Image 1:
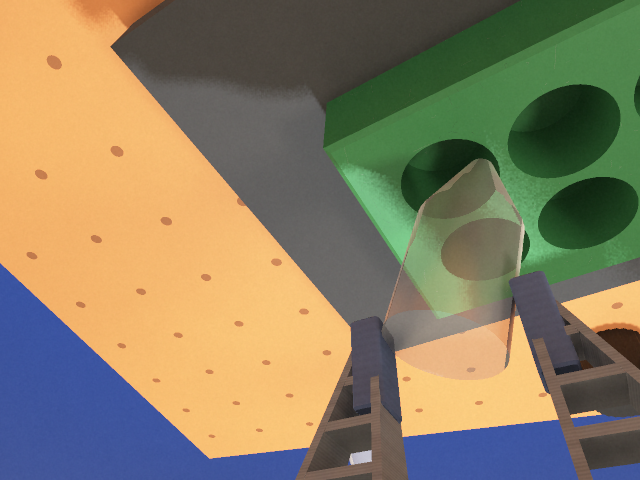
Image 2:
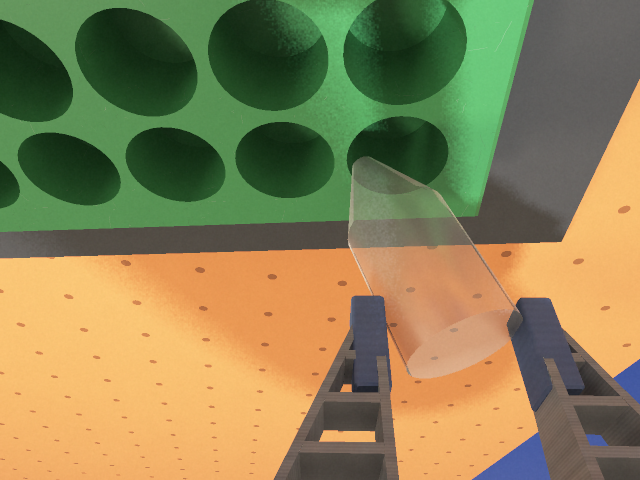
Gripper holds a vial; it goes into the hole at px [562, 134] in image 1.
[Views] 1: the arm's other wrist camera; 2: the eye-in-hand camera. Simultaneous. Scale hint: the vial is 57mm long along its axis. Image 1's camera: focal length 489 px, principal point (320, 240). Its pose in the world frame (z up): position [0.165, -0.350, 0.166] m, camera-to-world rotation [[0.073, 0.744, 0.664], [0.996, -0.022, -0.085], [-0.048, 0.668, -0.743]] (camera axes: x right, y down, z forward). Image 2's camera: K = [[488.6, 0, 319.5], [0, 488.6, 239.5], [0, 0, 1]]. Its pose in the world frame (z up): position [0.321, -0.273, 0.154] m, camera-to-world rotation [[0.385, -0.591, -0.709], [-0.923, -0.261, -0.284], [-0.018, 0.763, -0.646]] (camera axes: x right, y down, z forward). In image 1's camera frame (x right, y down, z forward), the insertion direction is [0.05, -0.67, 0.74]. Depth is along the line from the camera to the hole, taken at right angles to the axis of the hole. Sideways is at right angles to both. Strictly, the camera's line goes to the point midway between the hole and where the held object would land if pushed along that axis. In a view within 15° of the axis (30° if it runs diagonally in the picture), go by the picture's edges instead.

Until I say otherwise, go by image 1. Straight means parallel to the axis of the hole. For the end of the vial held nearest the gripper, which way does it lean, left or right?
left
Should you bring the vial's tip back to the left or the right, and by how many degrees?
The left, 18°
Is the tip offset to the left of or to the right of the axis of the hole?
left
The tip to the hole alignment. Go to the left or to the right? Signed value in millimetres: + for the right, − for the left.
+21
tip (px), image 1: (481, 167)
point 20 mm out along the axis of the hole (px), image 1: (590, 178)
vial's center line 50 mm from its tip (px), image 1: (448, 317)
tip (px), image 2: (363, 165)
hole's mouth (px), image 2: (285, 162)
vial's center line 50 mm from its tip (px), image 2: (447, 316)
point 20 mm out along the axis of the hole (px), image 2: (280, 215)
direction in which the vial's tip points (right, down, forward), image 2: [-0.30, -0.73, 0.61]
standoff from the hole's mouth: 1 mm
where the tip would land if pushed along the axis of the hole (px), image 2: (362, 162)
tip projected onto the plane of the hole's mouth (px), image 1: (480, 165)
